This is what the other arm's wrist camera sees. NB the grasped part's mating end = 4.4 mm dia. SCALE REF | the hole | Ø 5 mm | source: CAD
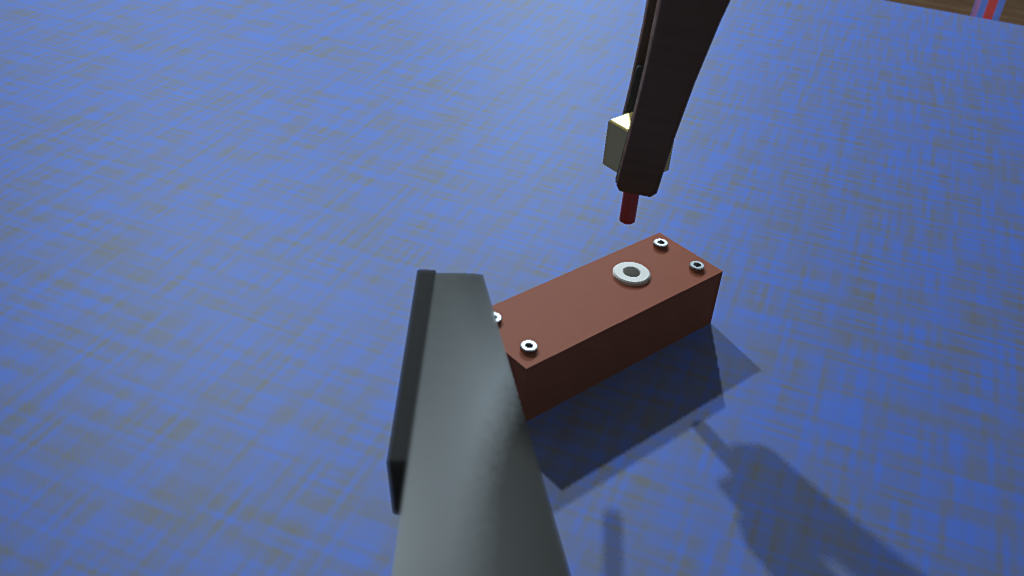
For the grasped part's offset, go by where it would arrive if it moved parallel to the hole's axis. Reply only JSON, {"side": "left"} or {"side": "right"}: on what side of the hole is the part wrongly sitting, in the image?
{"side": "left"}

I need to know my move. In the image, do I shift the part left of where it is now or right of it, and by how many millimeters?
Right of it, 3.6 mm

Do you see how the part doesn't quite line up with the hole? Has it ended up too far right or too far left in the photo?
It's ended up too far left.
